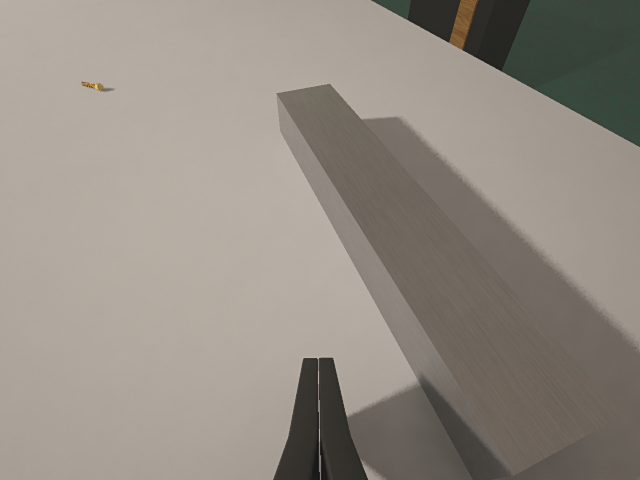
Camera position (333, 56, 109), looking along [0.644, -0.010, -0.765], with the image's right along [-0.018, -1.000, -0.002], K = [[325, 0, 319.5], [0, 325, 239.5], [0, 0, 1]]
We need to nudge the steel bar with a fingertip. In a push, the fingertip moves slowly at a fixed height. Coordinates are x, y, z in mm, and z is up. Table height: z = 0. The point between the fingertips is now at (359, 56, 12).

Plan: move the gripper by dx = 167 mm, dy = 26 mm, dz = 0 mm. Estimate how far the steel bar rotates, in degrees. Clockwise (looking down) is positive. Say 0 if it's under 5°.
0

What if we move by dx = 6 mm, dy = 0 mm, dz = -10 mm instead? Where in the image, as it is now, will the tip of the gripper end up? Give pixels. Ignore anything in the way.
(318, 381)

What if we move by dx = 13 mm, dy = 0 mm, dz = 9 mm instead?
(317, 336)
